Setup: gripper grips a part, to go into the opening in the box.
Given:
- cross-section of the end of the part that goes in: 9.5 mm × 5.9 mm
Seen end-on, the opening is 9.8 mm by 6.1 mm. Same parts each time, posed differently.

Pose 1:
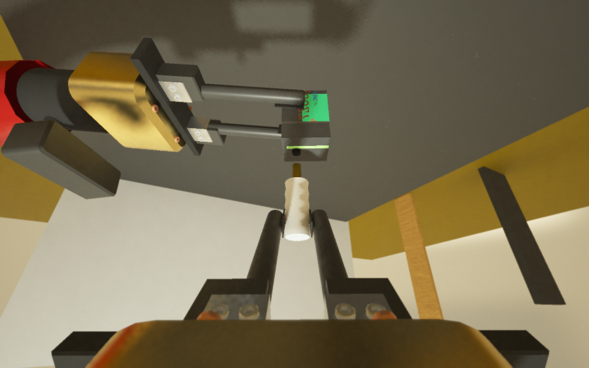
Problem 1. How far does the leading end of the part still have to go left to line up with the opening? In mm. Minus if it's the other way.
0.0
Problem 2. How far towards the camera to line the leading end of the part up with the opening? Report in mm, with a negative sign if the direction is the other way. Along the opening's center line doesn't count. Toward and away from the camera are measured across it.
+0.1
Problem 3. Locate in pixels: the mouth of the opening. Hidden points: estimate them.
(296, 152)
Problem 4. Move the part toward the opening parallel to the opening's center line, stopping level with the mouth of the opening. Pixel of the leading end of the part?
(296, 152)

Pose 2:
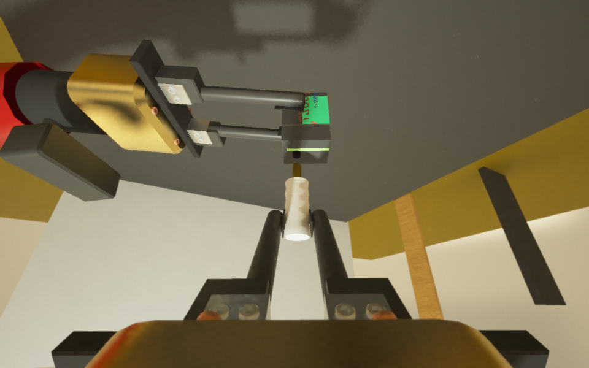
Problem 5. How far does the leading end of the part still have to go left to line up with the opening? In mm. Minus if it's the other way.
0.0
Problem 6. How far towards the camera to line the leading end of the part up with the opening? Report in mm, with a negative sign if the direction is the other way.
0.0
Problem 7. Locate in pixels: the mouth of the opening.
(296, 154)
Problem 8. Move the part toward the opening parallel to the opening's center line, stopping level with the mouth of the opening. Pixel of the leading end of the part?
(296, 154)

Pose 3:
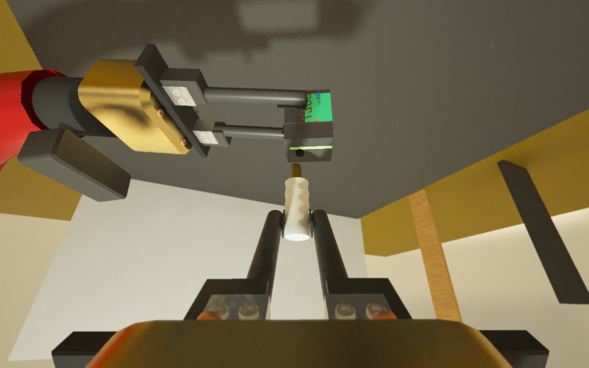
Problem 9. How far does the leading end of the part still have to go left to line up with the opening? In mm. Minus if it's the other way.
-2.2
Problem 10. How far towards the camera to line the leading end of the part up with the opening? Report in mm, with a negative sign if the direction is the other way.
+0.7
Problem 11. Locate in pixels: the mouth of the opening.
(299, 153)
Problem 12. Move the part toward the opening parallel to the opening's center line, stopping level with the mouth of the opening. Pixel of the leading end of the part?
(296, 153)

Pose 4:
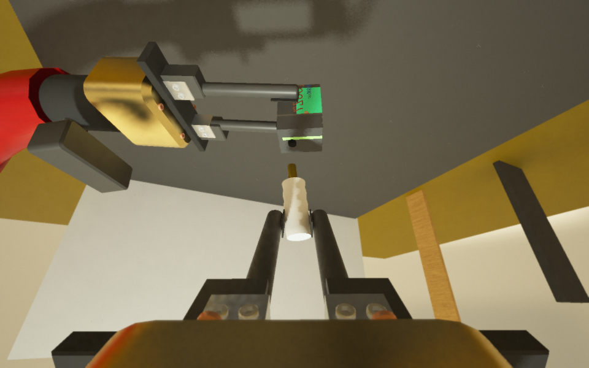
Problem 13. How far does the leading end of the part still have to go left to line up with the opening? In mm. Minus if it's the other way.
-0.2
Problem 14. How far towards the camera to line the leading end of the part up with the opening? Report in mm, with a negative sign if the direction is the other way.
-4.7
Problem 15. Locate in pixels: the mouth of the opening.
(292, 143)
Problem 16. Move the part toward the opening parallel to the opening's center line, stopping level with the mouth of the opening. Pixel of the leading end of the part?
(291, 139)

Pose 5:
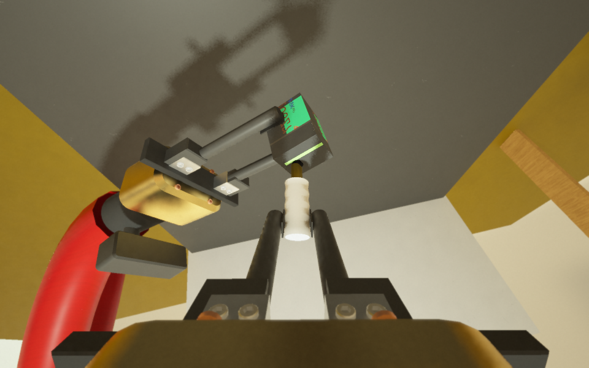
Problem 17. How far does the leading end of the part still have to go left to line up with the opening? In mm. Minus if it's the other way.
-1.2
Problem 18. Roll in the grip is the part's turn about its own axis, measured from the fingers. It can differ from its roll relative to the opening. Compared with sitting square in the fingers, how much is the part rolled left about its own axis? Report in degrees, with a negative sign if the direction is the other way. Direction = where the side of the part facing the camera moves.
+26.1
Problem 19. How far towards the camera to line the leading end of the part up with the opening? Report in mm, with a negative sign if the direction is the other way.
+0.6
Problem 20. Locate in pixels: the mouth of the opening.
(297, 163)
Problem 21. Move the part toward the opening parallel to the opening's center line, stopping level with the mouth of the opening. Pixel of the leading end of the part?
(296, 165)

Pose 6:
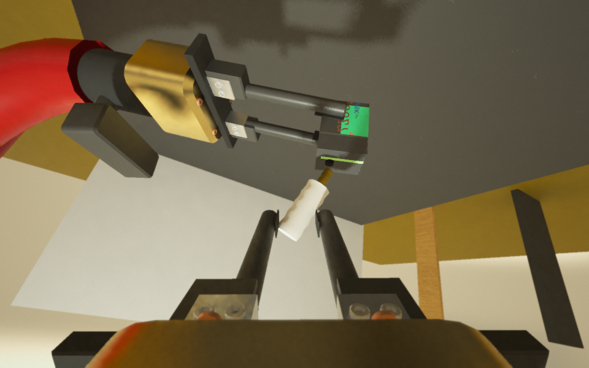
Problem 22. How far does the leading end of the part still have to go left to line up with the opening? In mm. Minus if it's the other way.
+0.4
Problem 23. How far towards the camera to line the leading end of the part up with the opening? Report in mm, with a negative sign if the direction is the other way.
-7.7
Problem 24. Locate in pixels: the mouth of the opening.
(329, 162)
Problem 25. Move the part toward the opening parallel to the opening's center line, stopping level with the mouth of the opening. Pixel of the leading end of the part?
(330, 157)

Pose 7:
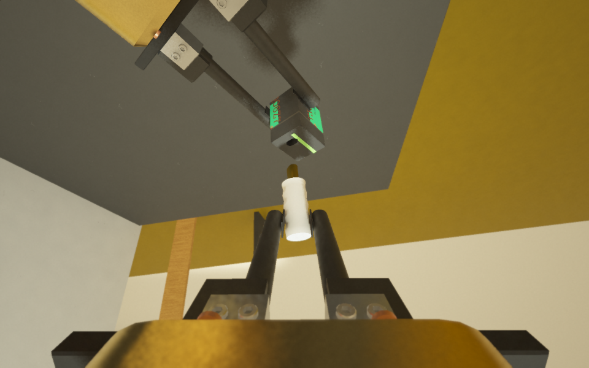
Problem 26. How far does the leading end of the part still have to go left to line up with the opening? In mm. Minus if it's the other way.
-1.6
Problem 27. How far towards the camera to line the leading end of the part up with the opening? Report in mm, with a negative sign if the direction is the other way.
-2.3
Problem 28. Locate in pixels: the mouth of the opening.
(292, 142)
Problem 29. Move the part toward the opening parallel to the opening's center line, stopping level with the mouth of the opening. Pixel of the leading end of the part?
(289, 140)

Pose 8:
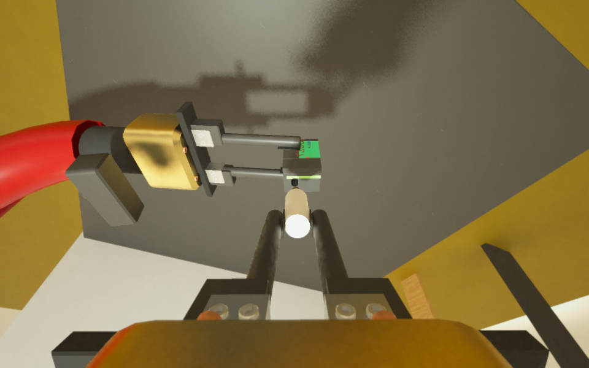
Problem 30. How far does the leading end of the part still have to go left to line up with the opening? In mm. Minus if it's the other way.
+1.0
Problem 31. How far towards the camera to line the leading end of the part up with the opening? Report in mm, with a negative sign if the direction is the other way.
-13.1
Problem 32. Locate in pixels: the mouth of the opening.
(294, 182)
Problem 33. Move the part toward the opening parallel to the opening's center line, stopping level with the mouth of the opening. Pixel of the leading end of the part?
(295, 170)
